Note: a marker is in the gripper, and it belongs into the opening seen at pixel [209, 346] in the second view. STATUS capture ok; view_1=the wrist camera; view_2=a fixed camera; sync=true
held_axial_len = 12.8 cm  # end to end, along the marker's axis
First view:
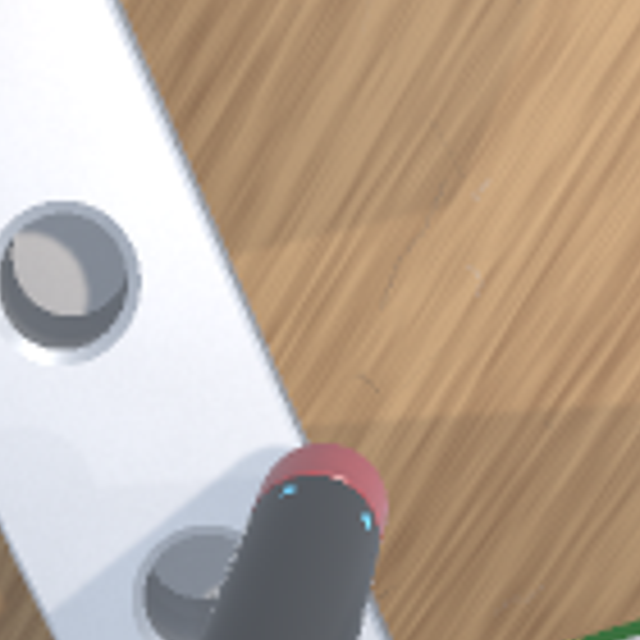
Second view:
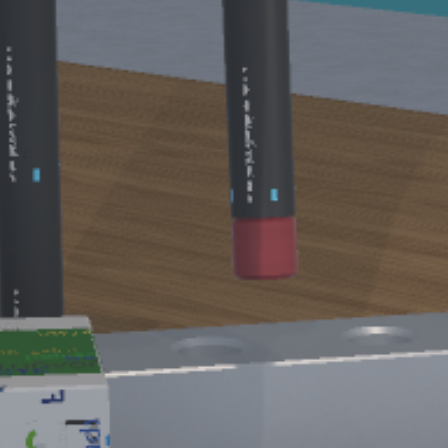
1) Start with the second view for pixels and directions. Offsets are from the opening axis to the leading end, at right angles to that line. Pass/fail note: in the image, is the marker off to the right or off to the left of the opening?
Off to the right
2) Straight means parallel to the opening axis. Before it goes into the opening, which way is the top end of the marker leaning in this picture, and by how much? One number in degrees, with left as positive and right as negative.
2°
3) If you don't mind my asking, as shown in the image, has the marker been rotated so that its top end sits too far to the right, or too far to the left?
Its top end sits 2° too far to the left.
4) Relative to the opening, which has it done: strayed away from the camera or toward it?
toward
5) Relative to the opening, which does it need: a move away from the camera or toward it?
away
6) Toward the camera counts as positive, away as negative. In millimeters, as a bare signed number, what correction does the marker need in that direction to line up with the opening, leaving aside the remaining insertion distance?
-14.3
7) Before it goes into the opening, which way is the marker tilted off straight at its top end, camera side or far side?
Far side
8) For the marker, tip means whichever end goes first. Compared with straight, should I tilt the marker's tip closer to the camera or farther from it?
Farther from the camera.
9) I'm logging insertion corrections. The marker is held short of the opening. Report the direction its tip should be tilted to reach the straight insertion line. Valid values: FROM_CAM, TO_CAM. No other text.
FROM_CAM
